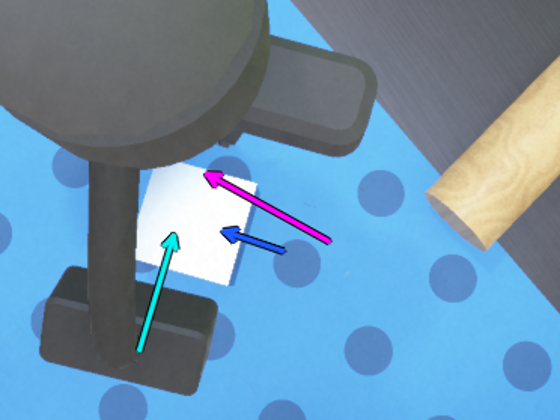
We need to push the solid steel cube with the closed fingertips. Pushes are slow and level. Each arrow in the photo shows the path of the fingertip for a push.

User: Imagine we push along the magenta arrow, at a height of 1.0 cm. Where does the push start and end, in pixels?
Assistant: From [328, 241] to [207, 174]

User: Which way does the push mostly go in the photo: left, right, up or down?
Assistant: left

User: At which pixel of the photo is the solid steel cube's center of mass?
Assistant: [197, 223]

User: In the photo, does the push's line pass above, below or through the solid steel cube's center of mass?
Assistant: Above it

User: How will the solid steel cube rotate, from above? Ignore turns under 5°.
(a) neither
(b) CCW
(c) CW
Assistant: b
